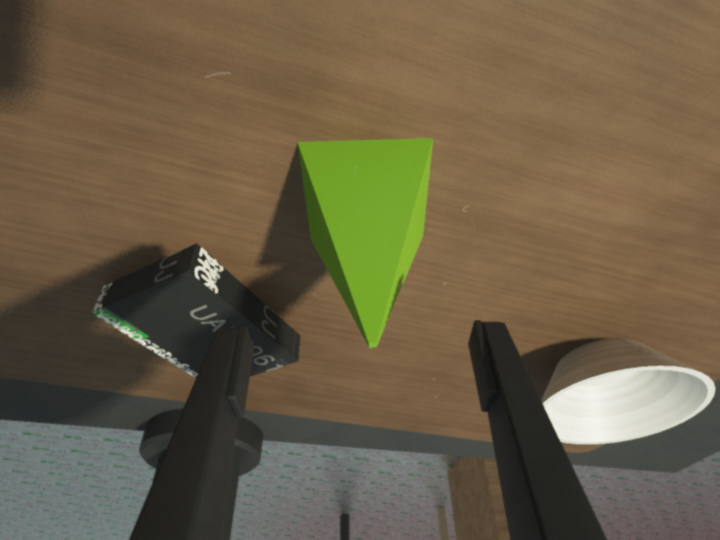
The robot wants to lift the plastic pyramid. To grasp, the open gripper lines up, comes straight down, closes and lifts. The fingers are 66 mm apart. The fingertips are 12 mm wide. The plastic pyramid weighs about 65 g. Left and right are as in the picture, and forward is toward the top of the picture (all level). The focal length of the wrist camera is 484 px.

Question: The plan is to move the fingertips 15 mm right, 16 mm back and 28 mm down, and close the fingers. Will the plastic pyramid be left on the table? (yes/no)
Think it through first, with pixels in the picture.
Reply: Open fingertips: (310, 298) and (492, 293)
Their height above the table: 51 mm
Way in: clear.
The fingers overlap it by 25 mm from their tips.
Width at the pads: 17 mm
Once gripped, the pads press on it about 20° from head-on.
Weight: about 65 g
Center of mass: (367, 225), 5 mm horizontally from the middle of where it's gripped
The pads can hold that.
Answer: no

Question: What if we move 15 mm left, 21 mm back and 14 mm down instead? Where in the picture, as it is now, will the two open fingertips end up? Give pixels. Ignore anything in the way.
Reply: (223, 338) and (411, 333)

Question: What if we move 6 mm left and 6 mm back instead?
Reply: (235, 347) and (448, 342)
